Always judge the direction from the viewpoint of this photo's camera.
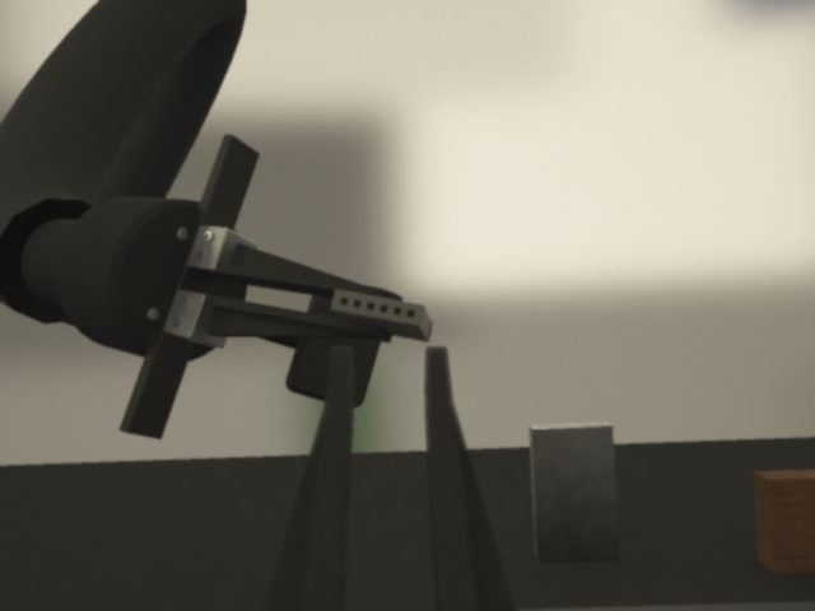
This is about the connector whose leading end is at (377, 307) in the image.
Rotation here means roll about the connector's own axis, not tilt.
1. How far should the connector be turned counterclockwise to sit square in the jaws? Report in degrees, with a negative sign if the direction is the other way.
-4.2
